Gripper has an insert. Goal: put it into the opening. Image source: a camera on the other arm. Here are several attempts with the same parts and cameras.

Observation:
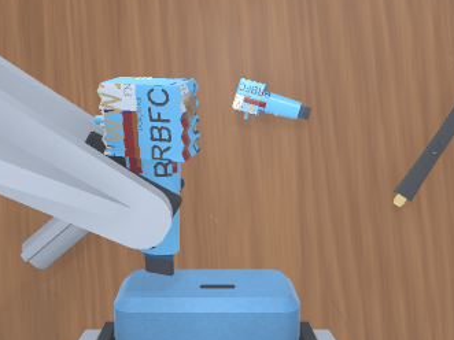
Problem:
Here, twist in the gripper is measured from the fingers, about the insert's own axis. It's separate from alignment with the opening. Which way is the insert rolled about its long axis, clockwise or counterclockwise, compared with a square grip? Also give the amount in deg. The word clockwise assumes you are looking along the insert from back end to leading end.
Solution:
clockwise, 20.5°
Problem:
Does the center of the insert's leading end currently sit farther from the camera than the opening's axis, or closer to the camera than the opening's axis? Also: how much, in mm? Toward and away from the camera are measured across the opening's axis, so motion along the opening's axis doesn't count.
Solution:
closer, 0.6 mm
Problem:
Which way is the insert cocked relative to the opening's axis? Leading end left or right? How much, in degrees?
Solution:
right, 1.8°
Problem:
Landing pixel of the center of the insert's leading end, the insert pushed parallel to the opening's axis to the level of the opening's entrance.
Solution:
(160, 288)
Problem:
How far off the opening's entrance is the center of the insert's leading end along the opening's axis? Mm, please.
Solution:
3.4 mm

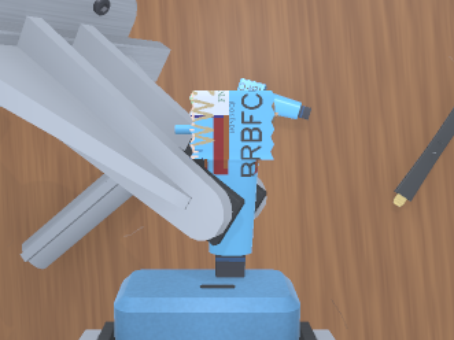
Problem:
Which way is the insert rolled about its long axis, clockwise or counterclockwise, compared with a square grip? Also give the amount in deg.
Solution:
counterclockwise, 29.9°
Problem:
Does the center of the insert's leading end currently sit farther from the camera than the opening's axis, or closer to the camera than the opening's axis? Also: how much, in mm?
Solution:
farther, 2.7 mm
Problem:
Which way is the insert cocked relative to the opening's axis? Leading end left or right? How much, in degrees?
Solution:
0.0°
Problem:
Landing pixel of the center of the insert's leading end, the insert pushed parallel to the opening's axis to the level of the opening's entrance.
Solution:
(230, 281)
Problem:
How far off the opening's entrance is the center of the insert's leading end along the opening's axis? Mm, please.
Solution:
1.1 mm

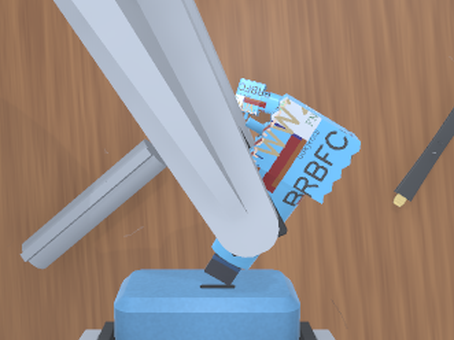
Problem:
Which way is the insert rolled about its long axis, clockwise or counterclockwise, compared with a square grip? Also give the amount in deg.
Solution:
0.0°
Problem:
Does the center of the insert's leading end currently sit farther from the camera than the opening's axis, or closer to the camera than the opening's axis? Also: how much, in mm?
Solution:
closer, 0.1 mm
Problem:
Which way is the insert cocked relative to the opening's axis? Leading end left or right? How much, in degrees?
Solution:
left, 29.7°
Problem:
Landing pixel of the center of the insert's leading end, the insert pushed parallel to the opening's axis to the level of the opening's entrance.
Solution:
(216, 286)
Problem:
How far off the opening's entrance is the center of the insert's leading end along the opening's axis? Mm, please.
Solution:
2.0 mm

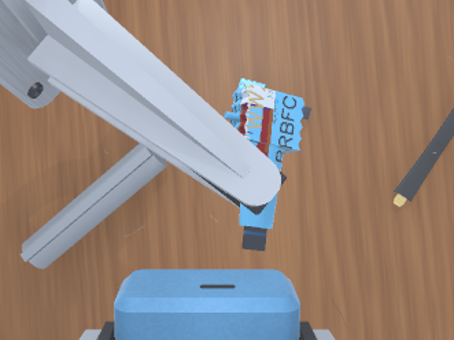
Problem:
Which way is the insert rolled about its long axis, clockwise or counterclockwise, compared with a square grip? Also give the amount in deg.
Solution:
counterclockwise, 25.8°
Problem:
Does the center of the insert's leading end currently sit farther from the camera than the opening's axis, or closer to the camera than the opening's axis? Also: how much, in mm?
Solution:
farther, 19.1 mm
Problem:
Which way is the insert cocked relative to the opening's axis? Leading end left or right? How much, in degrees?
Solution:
left, 5.3°
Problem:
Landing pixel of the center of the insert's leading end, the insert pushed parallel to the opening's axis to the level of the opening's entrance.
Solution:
(253, 256)
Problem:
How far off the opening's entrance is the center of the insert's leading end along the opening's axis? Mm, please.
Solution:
1.6 mm

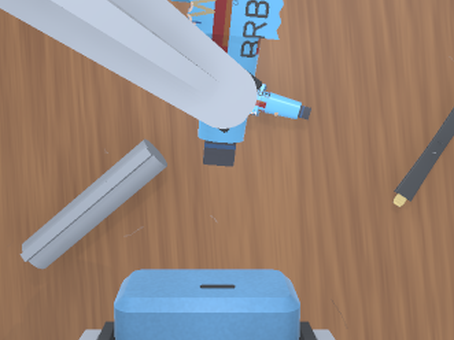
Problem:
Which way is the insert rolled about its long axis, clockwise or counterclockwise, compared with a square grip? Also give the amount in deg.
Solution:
clockwise, 9.2°
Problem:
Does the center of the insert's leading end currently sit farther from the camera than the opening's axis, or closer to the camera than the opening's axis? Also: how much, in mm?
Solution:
farther, 1.3 mm
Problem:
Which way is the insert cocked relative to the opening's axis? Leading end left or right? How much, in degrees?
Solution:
left, 5.2°
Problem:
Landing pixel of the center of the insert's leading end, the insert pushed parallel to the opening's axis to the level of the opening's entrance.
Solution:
(217, 284)
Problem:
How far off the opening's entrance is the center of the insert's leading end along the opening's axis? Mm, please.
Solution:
25.3 mm
